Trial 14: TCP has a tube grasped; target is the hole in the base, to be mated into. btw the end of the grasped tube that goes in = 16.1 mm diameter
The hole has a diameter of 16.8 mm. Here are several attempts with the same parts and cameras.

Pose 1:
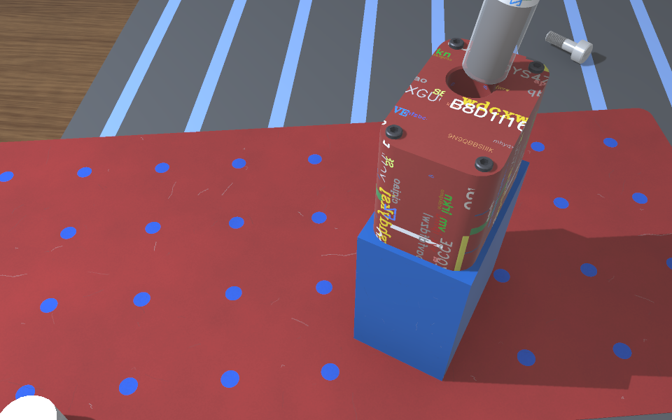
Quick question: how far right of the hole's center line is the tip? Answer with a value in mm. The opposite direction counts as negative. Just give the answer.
3

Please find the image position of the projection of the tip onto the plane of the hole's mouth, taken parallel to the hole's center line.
[482, 76]

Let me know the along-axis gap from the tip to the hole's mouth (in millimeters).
2 mm

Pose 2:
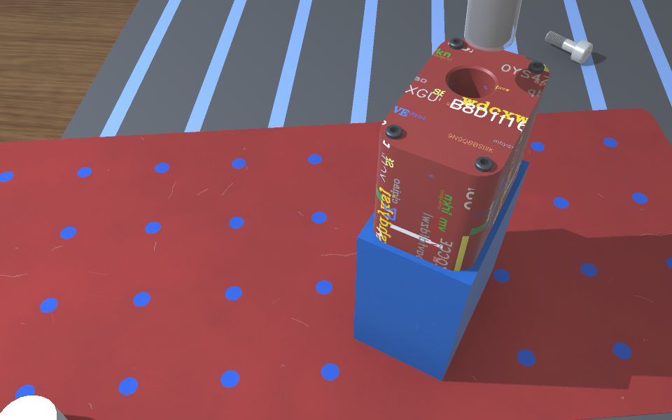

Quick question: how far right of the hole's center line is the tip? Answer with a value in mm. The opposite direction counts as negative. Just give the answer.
3

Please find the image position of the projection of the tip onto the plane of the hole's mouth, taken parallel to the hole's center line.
[479, 82]

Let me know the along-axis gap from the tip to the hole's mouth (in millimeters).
18 mm

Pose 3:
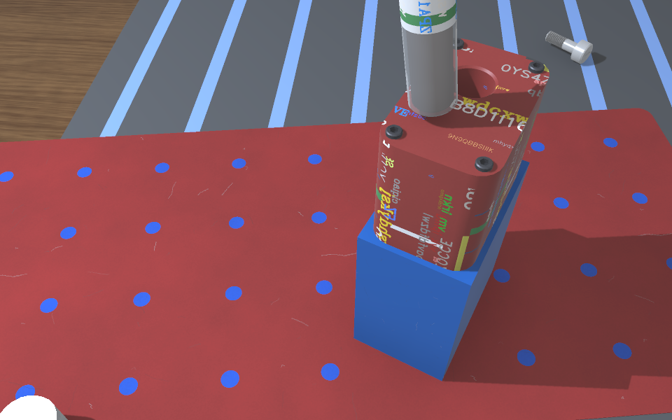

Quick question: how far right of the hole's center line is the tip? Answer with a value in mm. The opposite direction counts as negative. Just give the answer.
-12

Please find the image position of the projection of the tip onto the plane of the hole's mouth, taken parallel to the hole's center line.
[431, 112]

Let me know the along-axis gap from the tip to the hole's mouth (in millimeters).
4 mm

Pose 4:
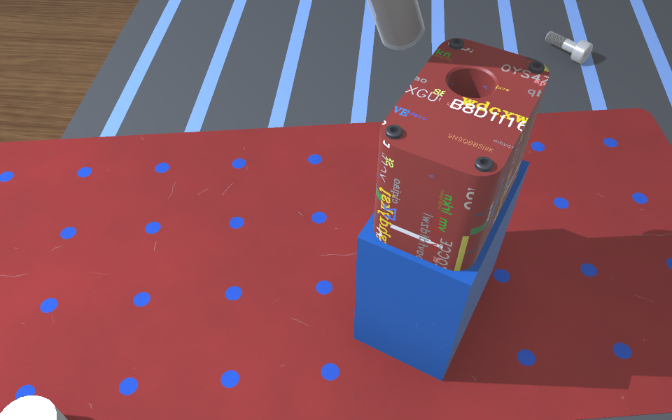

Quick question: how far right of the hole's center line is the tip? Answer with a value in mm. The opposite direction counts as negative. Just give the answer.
-26

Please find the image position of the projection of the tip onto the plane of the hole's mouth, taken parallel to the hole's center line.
[402, 48]

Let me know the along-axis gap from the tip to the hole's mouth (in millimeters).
6 mm

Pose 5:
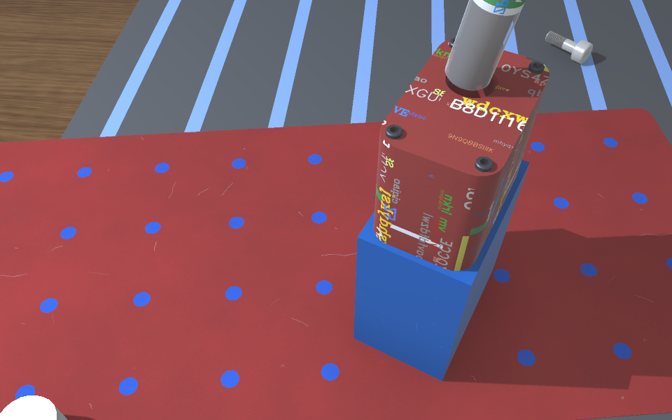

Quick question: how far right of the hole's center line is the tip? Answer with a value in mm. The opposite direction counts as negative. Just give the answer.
-2

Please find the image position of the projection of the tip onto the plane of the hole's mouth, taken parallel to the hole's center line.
[465, 82]

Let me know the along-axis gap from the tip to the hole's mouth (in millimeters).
2 mm

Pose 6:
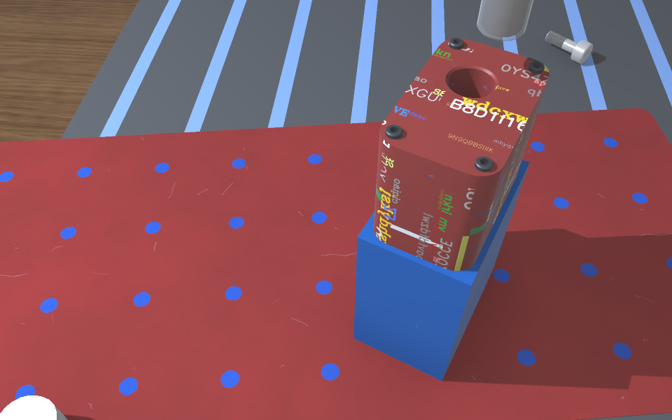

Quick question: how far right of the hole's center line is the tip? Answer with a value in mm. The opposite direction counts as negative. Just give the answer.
6

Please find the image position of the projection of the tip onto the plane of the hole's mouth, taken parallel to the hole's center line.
[491, 68]

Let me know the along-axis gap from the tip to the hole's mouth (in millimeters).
16 mm

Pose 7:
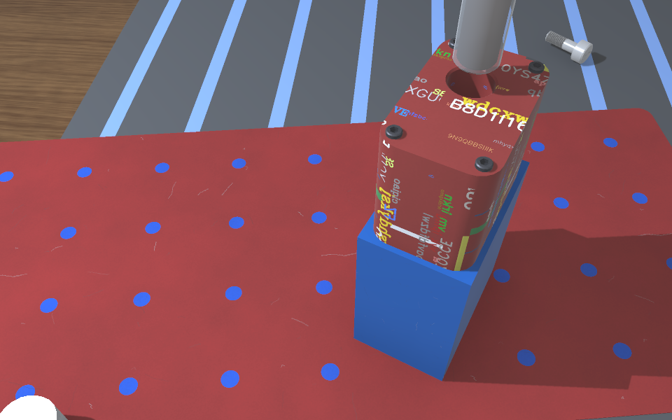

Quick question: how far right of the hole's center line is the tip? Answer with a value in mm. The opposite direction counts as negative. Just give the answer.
0

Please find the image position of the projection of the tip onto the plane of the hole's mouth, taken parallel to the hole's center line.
[471, 81]

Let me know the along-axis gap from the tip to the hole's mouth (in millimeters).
8 mm
